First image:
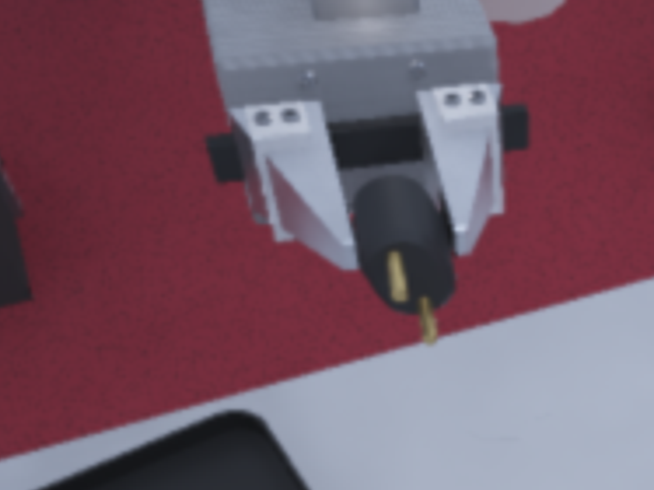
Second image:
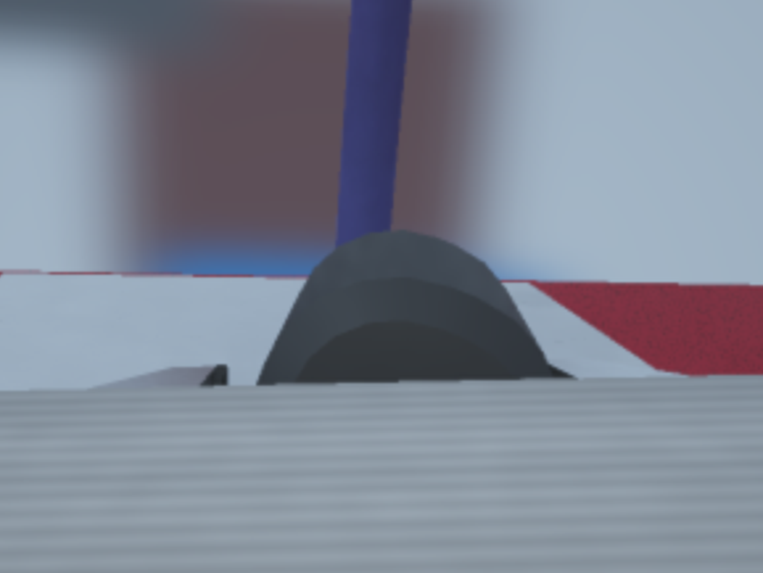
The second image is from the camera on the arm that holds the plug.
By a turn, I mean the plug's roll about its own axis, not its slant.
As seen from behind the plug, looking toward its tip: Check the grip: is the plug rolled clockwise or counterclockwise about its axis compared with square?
Clockwise
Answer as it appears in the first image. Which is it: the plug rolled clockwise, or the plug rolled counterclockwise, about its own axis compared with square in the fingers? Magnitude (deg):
Counterclockwise, 22°
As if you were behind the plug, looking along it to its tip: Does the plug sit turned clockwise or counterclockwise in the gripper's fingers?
Clockwise
